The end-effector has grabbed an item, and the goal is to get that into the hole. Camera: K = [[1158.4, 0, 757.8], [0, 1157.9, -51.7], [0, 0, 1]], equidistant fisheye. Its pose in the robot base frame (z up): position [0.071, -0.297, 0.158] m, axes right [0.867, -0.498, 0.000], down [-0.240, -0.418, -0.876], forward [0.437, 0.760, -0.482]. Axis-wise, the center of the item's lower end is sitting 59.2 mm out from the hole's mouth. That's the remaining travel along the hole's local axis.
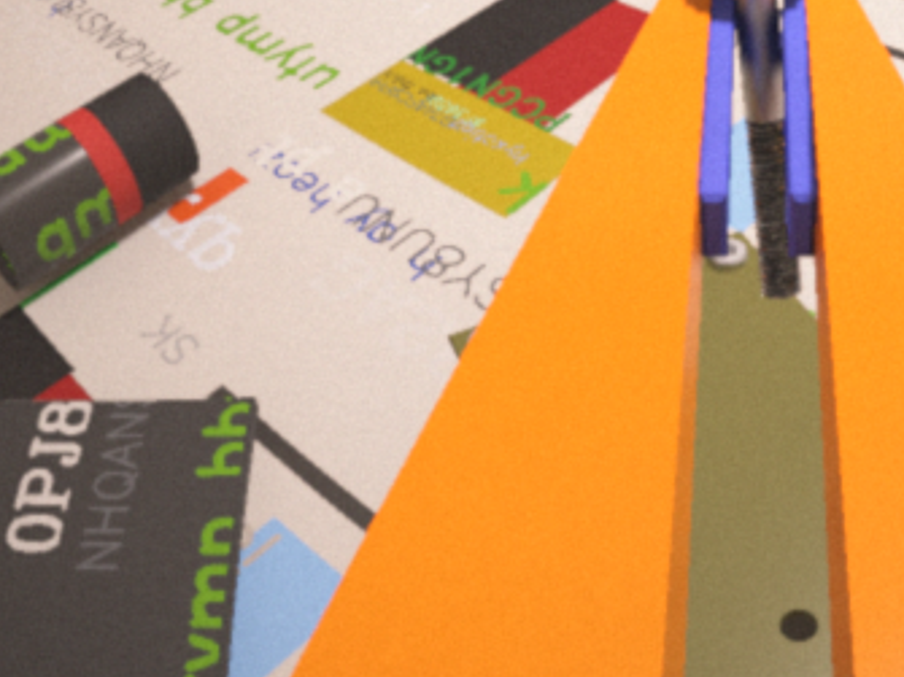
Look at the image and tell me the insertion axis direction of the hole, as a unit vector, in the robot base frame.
[0.00, 0.00, -1.00]

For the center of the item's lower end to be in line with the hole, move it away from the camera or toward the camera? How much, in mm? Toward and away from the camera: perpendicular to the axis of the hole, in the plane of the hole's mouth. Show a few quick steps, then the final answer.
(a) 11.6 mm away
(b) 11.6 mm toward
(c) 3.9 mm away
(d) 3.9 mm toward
Lower end at (781, 291), hole at (798, 625)
Gap along the axis ≈ 59.2 mm
Pushed straight in, it lands at (775, 599)
Its miss has a component of 25.7 px away from the camera
Scale that way ≈ 6.52 px/mm
Offset = 25.7 / 6.52 = 3.9 mm
Answer: d

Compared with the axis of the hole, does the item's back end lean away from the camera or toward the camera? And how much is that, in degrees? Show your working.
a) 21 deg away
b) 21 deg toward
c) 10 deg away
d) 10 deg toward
If it were straight, the item would be seen about 44° from end-on
It's seen about 65° from end-on
Its back end leans 65 - 44 = 21° away from the camera, so its lower end points toward the camera
Answer: a

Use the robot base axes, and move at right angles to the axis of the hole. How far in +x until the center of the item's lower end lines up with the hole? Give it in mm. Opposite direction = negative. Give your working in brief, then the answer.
Move right ≈ 3.1 mm, along [0.84, -0.54, 0.00]
Move away from the camera ≈ -3.9 mm, along [0.54, 0.84, 0.00]
x: 3.1 × 0.84 + -3.9 × 0.54 = 0.5 mm
Answer: 0.5

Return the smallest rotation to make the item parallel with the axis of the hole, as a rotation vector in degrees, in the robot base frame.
[20, -6, 0]

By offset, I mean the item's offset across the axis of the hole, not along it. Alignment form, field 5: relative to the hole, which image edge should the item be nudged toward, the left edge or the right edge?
Right edge

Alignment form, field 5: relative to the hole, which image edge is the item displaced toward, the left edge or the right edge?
Left edge

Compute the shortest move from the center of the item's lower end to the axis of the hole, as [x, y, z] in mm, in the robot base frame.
[0.5, -5.0, 0.0]

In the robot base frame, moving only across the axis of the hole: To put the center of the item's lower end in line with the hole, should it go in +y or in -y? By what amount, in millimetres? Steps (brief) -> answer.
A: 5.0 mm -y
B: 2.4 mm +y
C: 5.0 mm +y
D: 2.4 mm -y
Move right ≈ 3.1 mm, along [0.84, -0.54, 0.00]
Move away from the camera ≈ -3.9 mm, along [0.54, 0.84, 0.00]
y: 3.1 × -0.54 + -3.9 × 0.84 = -5.0 mm
Answer: A
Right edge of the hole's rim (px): (818, 626)
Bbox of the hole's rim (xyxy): [779, 609, 818, 642]
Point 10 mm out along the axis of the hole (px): (800, 588)
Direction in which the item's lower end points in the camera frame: [0.09, 0.99, 0.14]
